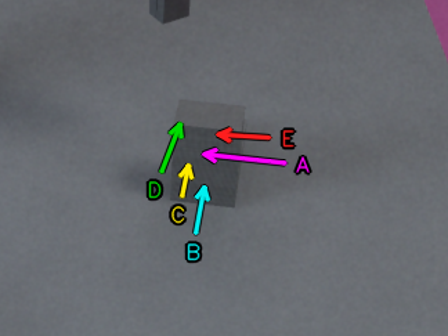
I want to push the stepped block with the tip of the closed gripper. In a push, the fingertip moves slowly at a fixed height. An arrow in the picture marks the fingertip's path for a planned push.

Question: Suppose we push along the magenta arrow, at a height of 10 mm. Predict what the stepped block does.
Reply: It slides, and turns counterclockwise by about 40° (seen from above).
